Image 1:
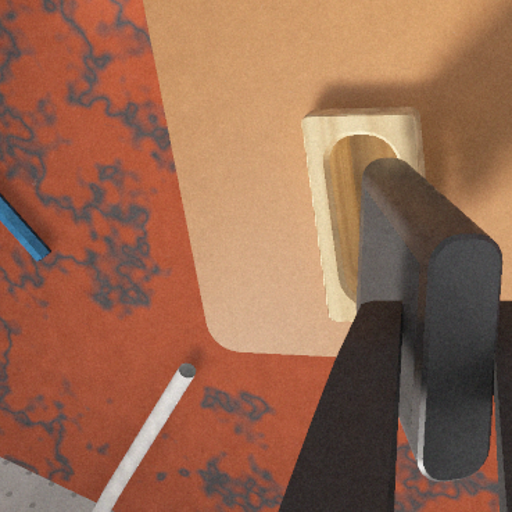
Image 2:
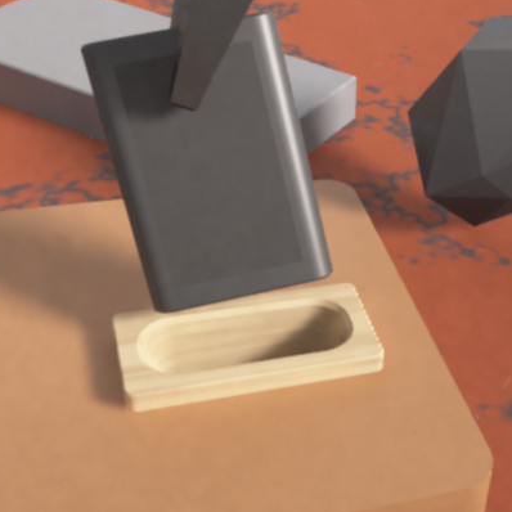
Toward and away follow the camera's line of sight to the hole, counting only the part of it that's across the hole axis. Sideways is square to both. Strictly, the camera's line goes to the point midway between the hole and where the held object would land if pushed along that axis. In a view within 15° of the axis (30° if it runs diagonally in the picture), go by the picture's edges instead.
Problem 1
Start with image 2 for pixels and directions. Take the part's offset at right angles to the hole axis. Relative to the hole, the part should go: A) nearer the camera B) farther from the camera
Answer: A
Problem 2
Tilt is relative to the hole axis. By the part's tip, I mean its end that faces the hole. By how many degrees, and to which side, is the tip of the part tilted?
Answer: 11.5° to the right
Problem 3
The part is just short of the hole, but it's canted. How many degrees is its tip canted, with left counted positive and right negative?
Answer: -11.5°
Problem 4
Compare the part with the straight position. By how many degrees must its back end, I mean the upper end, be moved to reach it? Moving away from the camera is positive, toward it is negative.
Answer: -26.5°
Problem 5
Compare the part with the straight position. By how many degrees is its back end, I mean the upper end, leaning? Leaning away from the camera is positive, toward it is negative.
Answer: +26.5°
